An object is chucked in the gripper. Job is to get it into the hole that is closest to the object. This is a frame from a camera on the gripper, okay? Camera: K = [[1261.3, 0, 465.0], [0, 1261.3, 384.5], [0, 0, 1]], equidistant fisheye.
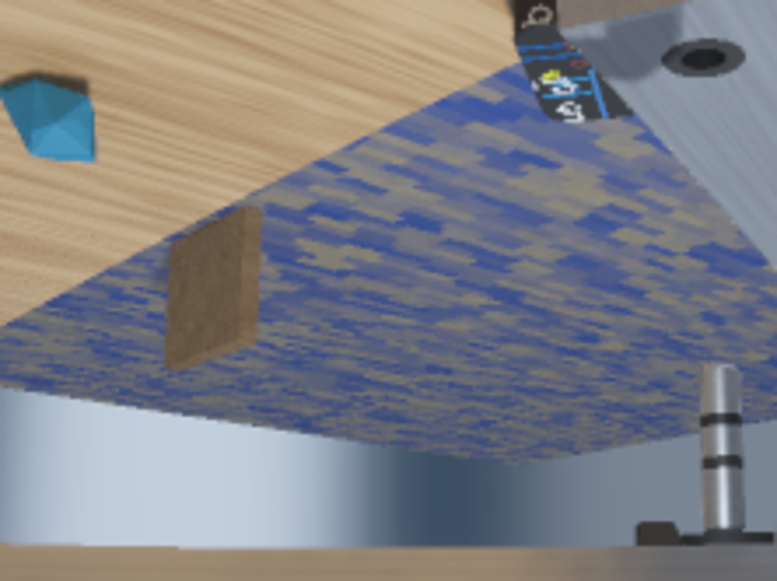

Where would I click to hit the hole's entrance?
(703, 58)
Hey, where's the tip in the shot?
(718, 365)
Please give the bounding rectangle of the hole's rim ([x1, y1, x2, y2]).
[680, 48, 726, 68]
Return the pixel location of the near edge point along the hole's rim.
(702, 48)
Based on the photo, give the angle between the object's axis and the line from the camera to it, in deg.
79
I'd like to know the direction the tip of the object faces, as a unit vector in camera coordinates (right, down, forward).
[0.00, -0.98, 0.17]
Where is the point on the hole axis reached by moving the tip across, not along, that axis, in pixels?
(725, 363)
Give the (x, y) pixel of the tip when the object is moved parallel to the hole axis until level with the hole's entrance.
(698, 62)
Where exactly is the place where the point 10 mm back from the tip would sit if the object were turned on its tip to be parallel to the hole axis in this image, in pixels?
(724, 485)
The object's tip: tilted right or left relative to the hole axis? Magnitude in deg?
1° right
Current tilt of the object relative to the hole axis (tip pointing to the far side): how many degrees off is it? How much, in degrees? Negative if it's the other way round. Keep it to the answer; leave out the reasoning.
-3
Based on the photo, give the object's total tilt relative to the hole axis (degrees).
3
